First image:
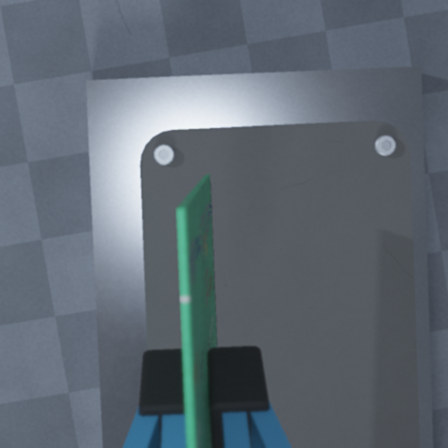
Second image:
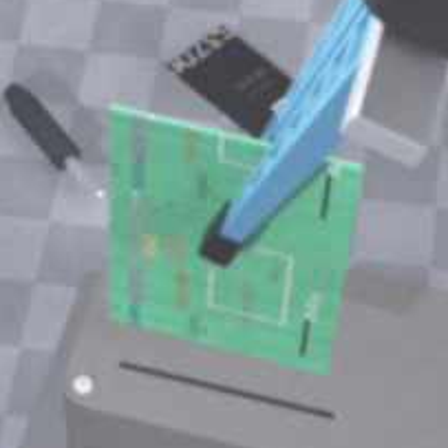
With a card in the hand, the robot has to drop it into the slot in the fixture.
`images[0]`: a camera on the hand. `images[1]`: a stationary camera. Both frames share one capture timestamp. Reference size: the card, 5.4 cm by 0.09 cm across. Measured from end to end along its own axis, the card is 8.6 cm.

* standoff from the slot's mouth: 18.8 mm
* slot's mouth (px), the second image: x=225, y=389
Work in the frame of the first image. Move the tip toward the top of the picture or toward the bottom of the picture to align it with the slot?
down
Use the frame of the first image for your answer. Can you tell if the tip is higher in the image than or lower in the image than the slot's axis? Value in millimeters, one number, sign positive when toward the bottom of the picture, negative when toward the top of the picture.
-2.5
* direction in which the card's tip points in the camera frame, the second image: [-0.01, 0.58, 0.82]
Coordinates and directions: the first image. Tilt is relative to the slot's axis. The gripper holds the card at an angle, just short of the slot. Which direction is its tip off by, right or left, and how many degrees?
Right, 3 degrees
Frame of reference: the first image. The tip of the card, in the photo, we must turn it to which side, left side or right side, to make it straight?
left
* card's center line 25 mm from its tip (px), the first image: x=209, y=339
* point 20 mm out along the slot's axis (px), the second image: x=227, y=345
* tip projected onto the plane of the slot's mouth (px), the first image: x=211, y=297
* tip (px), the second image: x=217, y=345
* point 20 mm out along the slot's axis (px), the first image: x=213, y=324
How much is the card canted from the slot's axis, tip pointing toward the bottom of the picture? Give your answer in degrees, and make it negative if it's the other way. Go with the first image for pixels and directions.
-2
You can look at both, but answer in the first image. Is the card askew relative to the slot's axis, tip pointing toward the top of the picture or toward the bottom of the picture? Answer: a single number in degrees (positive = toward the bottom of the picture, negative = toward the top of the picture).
-2
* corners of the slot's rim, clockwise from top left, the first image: x=202, y=185, x=210, y=185, x=220, y=430, x=212, y=430
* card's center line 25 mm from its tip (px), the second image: x=222, y=290
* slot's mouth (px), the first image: x=211, y=308
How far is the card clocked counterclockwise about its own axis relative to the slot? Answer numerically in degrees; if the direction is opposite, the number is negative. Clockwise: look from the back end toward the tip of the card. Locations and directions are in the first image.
0
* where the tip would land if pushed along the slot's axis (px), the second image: x=215, y=386
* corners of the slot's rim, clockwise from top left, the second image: x=121, y=360, x=332, y=412, x=331, y=418, x=119, y=367
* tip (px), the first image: x=213, y=311
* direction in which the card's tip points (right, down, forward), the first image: [0.05, -0.07, 1.00]
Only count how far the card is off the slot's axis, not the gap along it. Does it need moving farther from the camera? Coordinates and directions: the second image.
No.
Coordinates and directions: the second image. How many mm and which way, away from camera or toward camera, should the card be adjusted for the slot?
0.6 mm toward the camera.
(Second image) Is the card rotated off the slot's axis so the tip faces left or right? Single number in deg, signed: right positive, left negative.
-1
